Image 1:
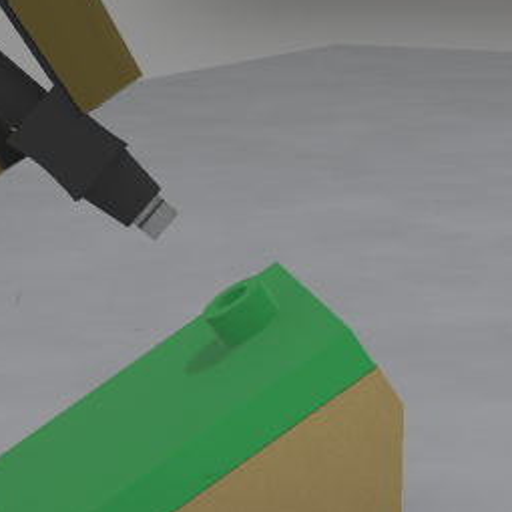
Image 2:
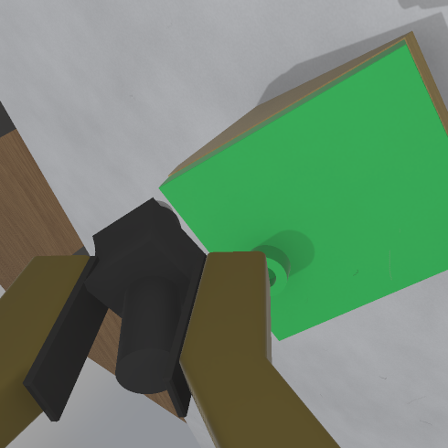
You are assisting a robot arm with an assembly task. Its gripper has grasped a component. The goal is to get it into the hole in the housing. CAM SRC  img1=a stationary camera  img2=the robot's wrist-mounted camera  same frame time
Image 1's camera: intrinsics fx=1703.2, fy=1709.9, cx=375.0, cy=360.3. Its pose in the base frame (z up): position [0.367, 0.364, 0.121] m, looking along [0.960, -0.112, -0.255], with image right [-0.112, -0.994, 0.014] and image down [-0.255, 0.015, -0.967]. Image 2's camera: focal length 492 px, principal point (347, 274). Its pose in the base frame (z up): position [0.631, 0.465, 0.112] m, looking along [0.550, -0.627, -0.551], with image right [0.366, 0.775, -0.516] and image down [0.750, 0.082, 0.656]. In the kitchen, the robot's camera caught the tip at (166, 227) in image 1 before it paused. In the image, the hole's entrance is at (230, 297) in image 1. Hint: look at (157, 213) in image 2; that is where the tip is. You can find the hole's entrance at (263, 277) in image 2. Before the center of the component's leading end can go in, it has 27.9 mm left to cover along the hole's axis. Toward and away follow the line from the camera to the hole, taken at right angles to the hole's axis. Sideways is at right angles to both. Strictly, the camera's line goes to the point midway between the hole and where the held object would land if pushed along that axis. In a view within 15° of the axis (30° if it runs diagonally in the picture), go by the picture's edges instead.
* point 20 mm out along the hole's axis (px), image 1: (175, 217)
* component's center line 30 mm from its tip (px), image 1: (33, 112)
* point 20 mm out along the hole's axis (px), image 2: (249, 318)
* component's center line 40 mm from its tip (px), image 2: (151, 338)
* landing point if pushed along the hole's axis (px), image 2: (197, 168)
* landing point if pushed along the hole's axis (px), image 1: (252, 351)
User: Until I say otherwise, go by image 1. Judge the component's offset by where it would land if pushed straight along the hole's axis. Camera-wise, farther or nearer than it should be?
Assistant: Nearer
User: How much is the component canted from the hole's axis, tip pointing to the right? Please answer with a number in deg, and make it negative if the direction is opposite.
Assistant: 15
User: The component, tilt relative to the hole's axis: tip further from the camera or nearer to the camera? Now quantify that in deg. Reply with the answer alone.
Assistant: nearer, 12 degrees
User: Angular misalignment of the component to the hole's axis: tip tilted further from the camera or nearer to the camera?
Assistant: nearer
